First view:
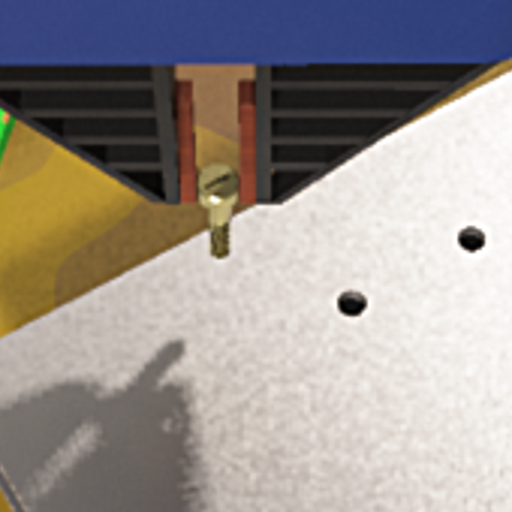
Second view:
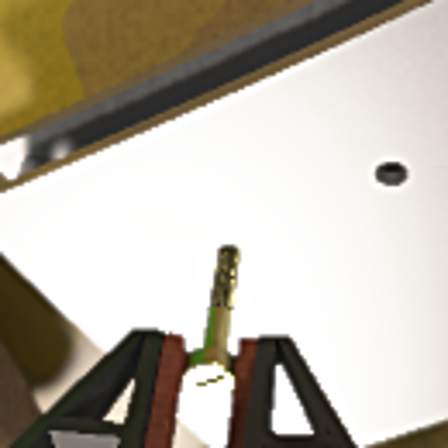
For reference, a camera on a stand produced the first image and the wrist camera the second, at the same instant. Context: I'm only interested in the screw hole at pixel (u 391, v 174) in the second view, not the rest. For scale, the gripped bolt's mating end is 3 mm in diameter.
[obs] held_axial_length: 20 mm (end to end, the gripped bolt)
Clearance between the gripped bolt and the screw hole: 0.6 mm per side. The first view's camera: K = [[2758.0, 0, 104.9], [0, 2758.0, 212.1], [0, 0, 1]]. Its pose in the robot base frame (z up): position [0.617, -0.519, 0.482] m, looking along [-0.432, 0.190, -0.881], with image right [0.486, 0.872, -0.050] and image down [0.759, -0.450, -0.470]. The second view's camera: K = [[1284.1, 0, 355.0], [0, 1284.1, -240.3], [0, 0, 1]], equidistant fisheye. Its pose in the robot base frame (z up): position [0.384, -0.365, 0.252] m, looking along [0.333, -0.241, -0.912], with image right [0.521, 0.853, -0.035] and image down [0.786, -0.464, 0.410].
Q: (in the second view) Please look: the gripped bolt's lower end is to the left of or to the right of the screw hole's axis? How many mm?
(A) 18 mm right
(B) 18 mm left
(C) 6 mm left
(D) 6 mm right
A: B
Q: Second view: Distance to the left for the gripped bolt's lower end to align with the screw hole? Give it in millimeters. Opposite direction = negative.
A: -18
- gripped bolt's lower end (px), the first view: x=219, y=250
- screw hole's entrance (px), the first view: x=351, y=303
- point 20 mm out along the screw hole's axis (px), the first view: x=356, y=237
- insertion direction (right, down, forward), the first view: [0.05, 0.47, 0.88]
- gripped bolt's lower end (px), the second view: x=229, y=250
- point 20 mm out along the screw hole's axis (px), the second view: x=389, y=293
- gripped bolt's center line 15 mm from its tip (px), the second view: x=214, y=349
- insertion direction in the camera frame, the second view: [0.03, -0.41, 0.91]
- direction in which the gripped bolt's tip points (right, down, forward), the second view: [0.03, -0.41, 0.91]
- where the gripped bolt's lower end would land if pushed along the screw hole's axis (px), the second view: x=242, y=166
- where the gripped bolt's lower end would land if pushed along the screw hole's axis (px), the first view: x=221, y=297
